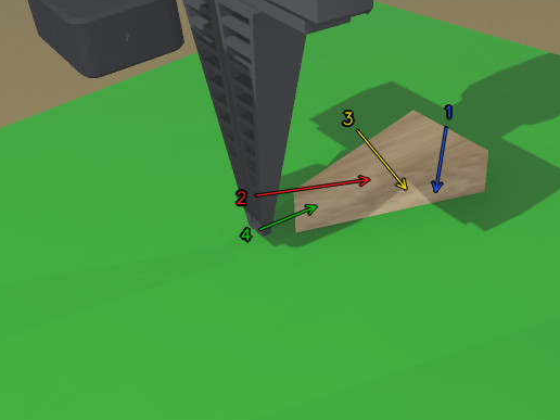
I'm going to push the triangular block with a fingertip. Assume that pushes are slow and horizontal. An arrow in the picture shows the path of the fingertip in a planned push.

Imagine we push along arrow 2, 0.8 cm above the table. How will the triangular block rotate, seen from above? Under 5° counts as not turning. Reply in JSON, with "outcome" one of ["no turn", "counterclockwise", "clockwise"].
{"outcome": "counterclockwise"}
